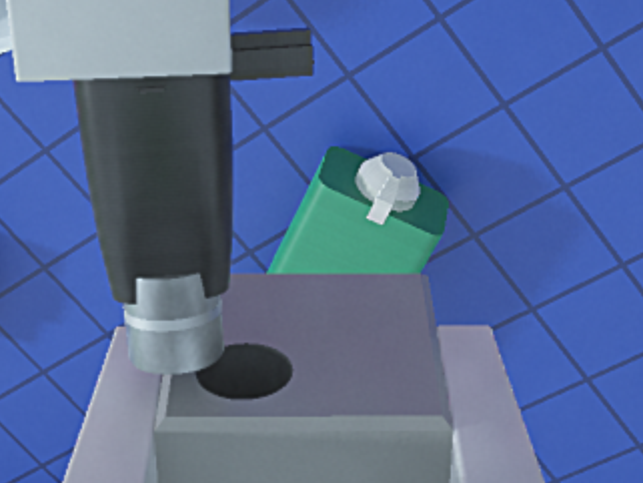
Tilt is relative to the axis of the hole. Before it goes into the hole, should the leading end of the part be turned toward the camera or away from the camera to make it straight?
away
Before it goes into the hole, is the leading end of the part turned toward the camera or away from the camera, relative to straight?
toward
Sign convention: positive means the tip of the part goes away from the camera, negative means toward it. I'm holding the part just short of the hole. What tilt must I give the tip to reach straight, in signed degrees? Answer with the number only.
12
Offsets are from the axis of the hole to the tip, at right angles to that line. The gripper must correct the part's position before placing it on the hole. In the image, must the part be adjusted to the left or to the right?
To the right
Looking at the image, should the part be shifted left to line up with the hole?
No
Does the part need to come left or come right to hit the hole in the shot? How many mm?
Right, 7 mm
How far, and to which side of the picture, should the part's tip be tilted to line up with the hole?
2° to the left
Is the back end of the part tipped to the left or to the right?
left
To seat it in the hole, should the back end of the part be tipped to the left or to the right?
right
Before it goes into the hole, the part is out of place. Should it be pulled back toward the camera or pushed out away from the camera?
Pushed out
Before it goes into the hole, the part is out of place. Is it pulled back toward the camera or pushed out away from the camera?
Pulled back
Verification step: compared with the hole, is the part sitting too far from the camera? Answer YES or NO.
NO
